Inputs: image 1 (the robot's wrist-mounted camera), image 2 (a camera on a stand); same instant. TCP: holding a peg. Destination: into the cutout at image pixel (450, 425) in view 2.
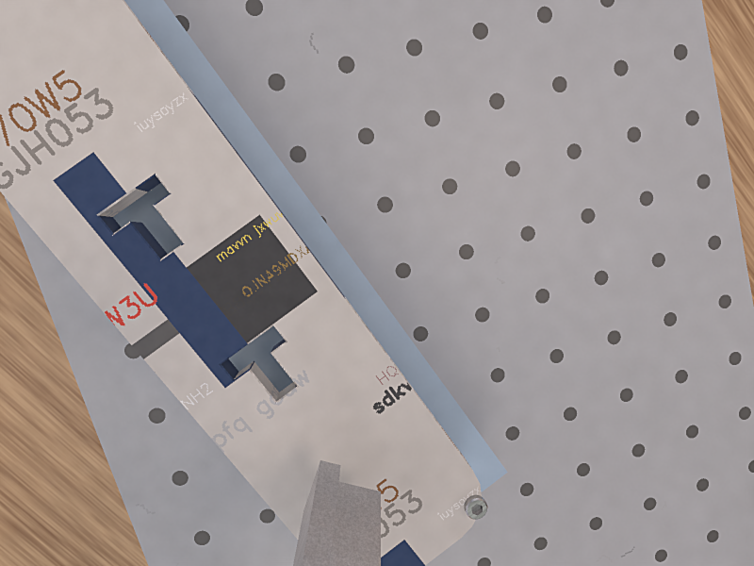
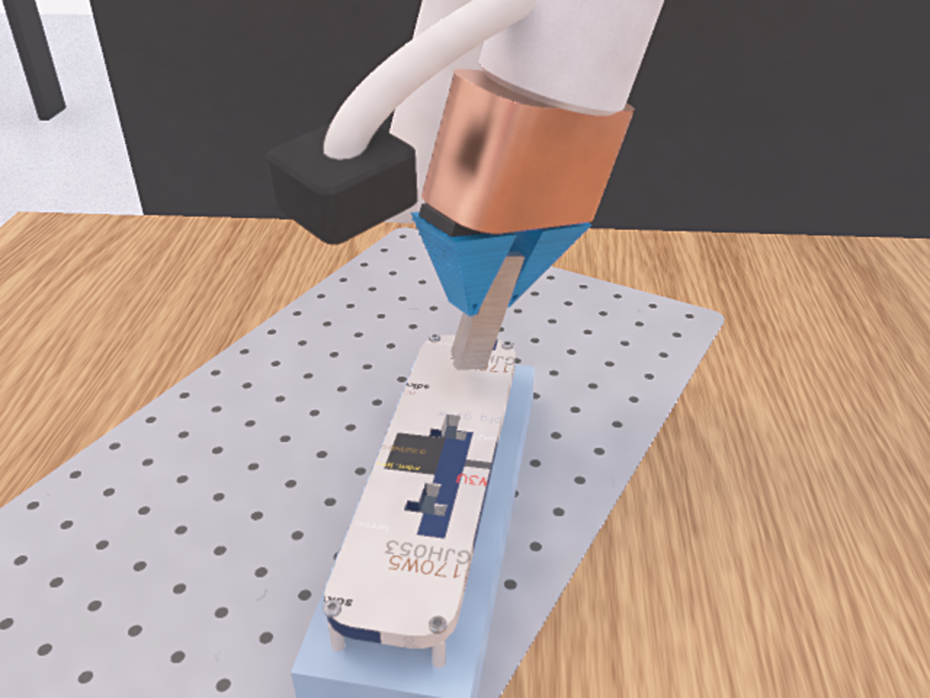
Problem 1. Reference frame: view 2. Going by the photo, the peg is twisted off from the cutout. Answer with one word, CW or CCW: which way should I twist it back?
CW
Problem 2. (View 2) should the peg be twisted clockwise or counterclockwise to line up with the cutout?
clockwise
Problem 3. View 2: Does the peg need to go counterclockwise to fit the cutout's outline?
No
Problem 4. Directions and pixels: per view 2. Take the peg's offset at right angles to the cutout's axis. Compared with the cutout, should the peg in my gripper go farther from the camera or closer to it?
It should go closer to the camera.
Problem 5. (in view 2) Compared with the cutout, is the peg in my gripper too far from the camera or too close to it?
It's too far from the camera.
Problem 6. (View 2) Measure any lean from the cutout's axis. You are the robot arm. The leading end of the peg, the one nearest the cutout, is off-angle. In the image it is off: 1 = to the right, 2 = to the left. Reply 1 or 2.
2
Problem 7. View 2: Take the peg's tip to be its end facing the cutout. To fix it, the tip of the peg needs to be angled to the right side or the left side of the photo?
It needs to be angled to the right side.
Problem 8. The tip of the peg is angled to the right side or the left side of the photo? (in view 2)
It is angled to the left side.
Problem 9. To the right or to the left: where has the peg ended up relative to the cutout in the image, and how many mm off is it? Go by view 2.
To the right, 6.9 mm
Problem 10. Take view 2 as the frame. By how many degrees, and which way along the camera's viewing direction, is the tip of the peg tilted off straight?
5.6° toward the camera
